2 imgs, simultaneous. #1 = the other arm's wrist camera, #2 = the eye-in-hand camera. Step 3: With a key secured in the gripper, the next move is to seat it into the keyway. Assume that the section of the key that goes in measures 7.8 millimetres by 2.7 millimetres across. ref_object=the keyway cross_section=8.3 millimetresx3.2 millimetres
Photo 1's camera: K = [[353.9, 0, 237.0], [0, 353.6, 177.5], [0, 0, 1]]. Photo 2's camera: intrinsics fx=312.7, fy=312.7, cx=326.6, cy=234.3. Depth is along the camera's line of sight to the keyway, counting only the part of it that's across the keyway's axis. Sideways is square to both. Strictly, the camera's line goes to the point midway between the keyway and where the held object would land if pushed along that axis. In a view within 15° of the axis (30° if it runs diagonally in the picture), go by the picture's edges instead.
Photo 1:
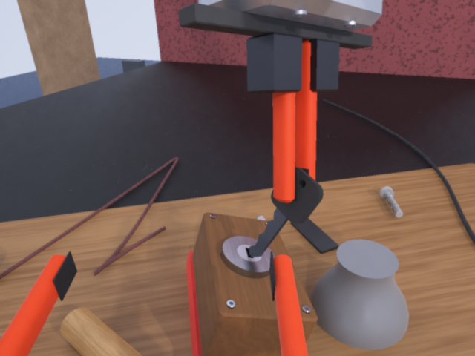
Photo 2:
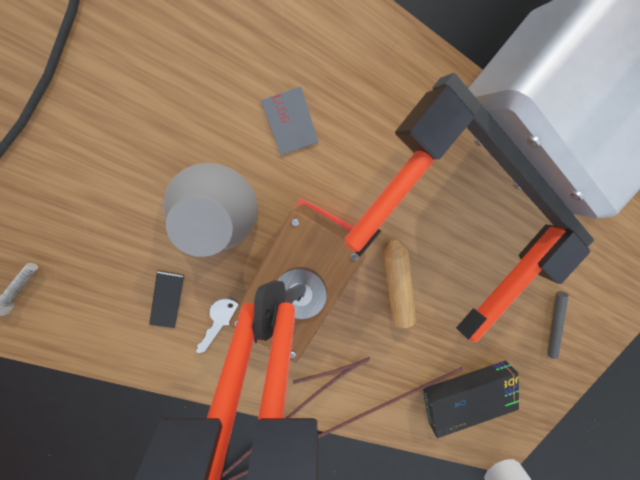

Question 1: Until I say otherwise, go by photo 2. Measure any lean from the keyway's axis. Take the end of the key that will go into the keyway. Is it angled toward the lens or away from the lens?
Away from the lens
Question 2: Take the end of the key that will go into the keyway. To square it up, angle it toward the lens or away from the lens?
Toward the lens
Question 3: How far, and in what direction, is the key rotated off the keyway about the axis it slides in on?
30.1 degrees counterclockwise
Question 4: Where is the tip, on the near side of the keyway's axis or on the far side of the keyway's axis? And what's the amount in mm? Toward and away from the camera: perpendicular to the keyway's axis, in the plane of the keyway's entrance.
near side, 4 mm
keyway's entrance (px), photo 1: [249, 252]
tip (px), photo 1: [252, 255]
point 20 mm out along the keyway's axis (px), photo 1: [260, 221]
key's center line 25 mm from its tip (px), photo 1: [278, 219]
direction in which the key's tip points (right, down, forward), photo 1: [-0.50, 0.79, 0.37]
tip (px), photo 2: [303, 289]
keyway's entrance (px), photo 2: [300, 294]
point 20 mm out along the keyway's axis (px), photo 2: [293, 310]
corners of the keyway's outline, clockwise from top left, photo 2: [301, 287], [306, 290], [298, 301], [294, 298]
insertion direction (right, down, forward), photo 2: [0.08, -0.21, 0.97]
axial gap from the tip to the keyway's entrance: 2 mm
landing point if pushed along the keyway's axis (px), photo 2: [304, 288]
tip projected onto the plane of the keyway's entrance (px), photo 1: [251, 258]
